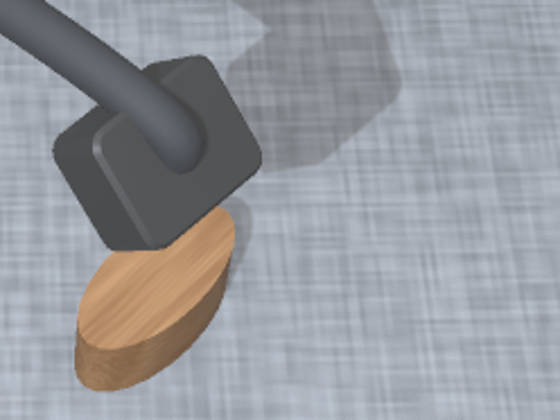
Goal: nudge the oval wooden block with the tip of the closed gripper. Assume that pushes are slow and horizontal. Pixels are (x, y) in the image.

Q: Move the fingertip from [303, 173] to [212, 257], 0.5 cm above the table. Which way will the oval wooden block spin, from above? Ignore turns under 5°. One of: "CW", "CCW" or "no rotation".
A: no rotation
